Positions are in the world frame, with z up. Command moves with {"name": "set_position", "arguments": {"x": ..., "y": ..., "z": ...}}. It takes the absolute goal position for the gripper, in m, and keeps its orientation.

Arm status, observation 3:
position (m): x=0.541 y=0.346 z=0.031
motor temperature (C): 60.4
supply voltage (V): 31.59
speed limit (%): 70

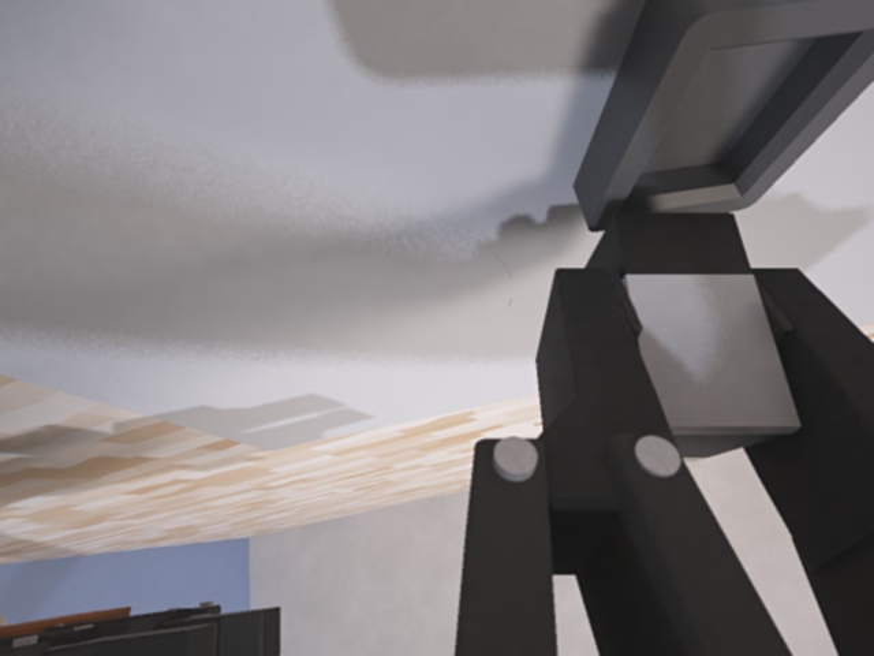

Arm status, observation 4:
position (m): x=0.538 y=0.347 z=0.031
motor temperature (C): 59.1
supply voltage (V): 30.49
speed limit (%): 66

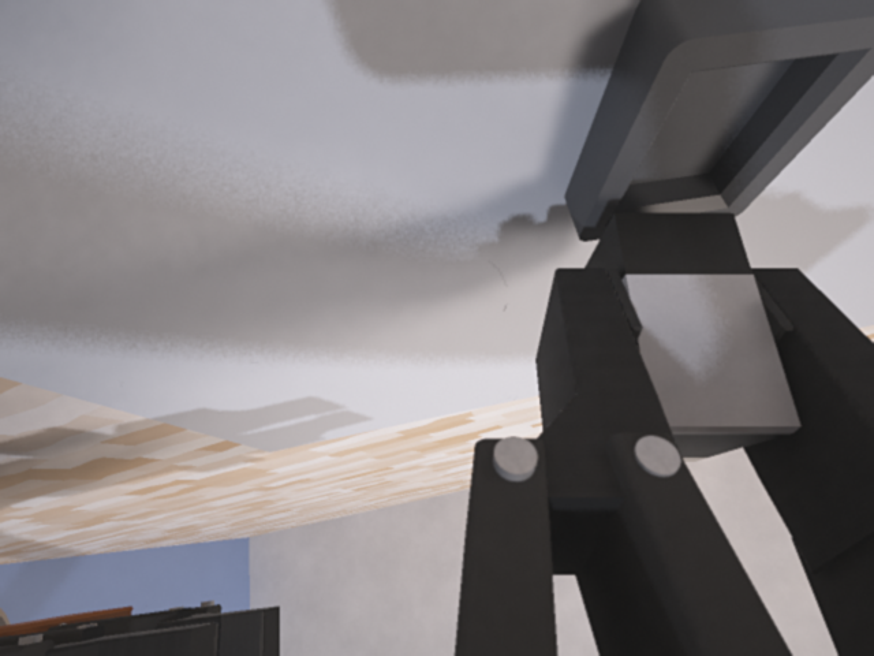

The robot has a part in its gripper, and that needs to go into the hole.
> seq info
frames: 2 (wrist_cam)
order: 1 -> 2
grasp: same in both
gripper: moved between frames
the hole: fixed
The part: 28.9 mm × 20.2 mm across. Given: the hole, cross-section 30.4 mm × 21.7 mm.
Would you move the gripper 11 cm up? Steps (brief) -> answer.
Now at x=0.538 y=0.347 z=0.031
Move by x=0.000 y=0.000 z=0.110
x: 0.538 + 0.000 = 0.538
y: 0.347 + 0.000 = 0.347
z: 0.031 + 0.110 = 0.141
=> {"name": "set_position", "arguments": {"x": 0.538, "y": 0.347, "z": 0.141}}
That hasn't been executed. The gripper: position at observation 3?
x=0.541 y=0.346 z=0.031
